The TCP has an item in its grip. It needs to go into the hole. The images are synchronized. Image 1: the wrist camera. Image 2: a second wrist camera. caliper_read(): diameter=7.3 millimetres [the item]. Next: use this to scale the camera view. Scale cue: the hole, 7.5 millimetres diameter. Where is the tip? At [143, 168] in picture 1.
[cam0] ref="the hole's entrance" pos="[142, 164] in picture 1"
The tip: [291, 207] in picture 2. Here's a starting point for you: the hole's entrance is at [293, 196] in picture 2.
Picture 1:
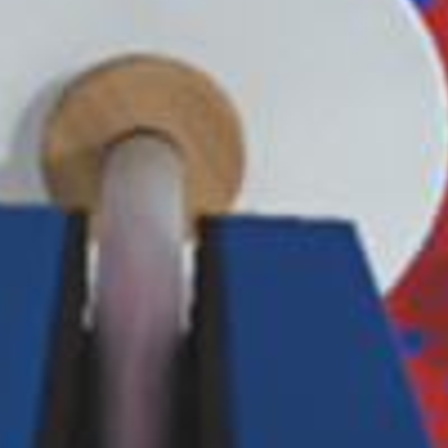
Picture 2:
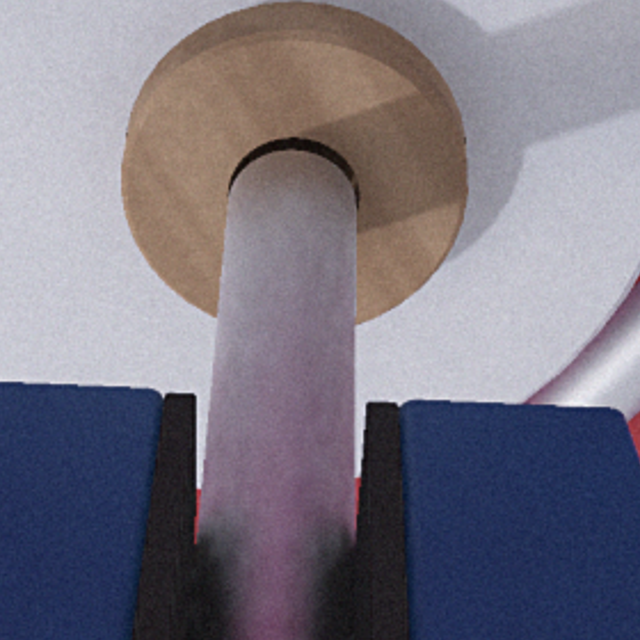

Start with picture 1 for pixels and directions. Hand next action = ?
It's lined up and straight, so push it straight in.
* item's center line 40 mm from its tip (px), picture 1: [132, 437]
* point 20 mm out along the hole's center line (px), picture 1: [137, 271]
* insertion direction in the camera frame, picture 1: [0.03, -0.58, 0.81]
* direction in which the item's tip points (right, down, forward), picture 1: [0.03, -0.58, 0.81]
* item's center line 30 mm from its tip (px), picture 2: [274, 572]
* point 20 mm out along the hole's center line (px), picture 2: [284, 416]
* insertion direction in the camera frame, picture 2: [0.04, -0.71, 0.70]
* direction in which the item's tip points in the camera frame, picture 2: [0.04, -0.71, 0.70]
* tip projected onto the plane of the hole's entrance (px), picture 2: [292, 197]
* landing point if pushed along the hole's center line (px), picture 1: [143, 163]
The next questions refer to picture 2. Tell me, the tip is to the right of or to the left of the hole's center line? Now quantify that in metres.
left, 0.0001 m
